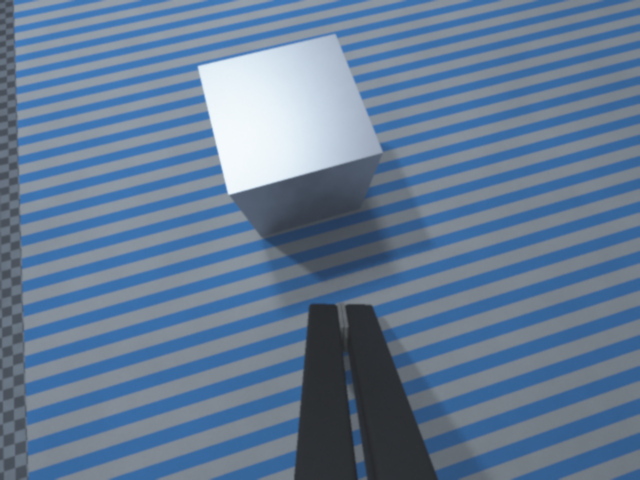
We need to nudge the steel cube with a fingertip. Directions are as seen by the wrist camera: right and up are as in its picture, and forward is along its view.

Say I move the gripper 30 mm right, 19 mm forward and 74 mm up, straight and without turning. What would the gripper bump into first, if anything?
The steel cube
